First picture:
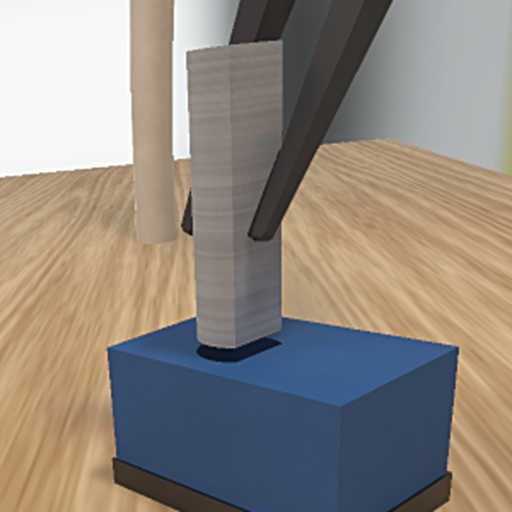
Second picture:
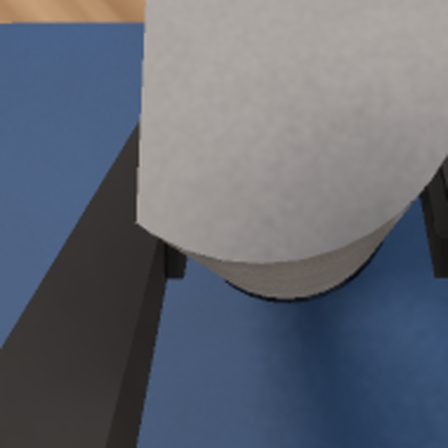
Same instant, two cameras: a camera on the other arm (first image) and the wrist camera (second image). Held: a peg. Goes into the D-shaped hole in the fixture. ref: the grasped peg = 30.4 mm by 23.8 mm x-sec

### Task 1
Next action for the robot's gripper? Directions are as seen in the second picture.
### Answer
It's lined up and straight, so guide it straight in.
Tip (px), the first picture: x=239, y=334
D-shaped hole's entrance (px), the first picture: x=239, y=348
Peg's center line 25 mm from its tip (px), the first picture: x=238, y=265
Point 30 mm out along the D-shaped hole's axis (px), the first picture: x=238, y=265
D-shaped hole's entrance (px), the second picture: x=288, y=192
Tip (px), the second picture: x=286, y=188
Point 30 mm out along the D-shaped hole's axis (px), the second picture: x=284, y=166
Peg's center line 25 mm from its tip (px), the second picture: x=283, y=166
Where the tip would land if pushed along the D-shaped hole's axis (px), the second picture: x=287, y=192
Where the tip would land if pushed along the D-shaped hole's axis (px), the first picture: x=240, y=348
